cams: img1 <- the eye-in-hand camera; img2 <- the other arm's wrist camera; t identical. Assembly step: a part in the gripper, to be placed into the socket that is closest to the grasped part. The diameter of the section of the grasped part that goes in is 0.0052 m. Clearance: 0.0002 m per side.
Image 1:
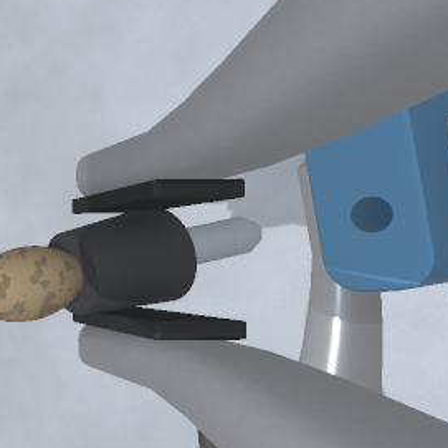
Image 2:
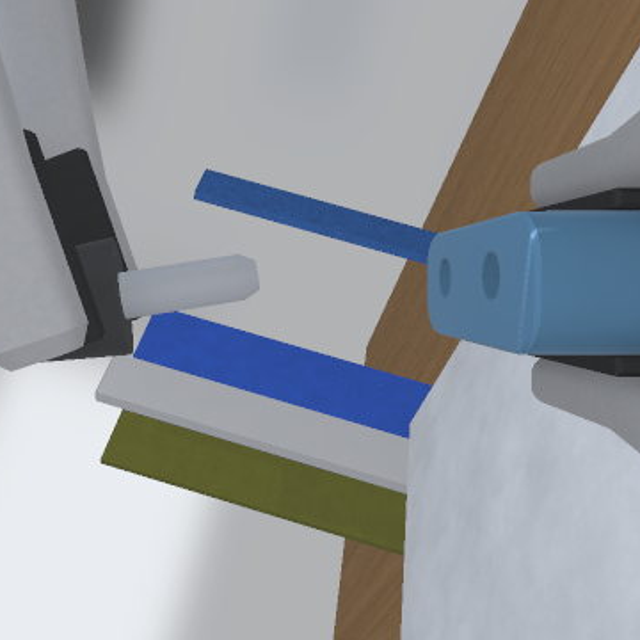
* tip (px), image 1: (251, 232)
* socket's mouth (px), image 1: (371, 214)
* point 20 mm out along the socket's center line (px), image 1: (279, 224)
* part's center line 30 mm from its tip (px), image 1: (58, 276)
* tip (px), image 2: (256, 274)
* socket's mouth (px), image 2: (490, 276)
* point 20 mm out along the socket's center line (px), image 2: (311, 277)
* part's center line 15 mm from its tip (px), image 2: (122, 295)
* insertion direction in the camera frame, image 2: [1.00, -0.01, -0.03]
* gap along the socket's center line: 26.1 mm
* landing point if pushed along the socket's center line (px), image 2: (492, 273)
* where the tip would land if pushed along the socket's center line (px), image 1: (374, 218)
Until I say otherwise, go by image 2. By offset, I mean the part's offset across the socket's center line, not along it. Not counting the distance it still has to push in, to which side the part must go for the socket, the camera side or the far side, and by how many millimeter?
To the far side, 0.7 mm.
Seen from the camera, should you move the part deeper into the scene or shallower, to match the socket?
Deeper
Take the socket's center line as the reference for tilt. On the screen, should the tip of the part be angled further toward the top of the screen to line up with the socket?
No
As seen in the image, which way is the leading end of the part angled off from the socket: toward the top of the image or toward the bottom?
top
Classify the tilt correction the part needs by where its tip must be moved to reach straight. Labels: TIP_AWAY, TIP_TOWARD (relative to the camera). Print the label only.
TIP_TOWARD
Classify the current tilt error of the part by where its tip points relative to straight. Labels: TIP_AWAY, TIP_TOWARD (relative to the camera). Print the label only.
TIP_AWAY
